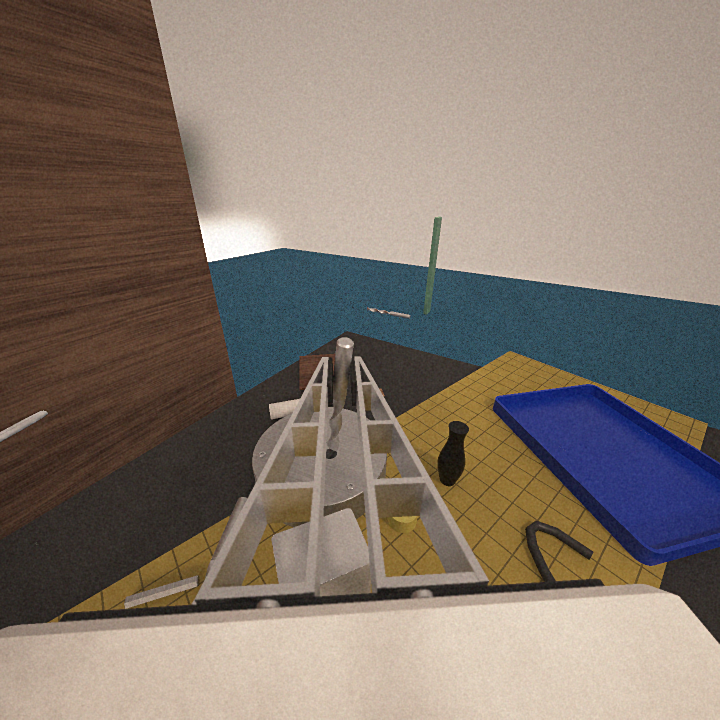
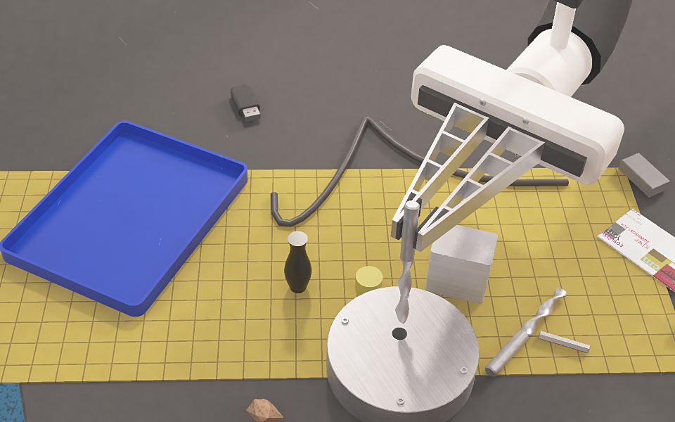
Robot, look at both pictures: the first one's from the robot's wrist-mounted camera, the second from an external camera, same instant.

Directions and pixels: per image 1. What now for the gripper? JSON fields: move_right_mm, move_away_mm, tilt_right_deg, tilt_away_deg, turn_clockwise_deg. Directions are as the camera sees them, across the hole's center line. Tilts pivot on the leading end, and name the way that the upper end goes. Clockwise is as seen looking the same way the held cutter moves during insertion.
{"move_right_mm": -1.8, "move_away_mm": 3.9, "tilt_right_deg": -6, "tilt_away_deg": 10, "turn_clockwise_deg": 0}
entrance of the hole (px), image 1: x=330, y=453
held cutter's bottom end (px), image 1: x=332, y=447
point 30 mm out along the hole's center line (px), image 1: x=328, y=423
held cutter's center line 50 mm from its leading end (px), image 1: x=338, y=399
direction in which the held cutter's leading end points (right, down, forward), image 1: [-0.13, 0.78, 0.61]
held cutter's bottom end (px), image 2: x=401, y=319
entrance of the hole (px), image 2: x=399, y=333
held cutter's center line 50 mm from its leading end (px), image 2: x=406, y=262
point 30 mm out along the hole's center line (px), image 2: x=402, y=307
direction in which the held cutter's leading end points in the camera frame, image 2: [-0.03, 0.82, 0.58]
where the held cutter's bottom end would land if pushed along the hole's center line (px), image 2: x=400, y=328
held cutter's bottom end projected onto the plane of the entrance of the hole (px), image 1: x=332, y=457
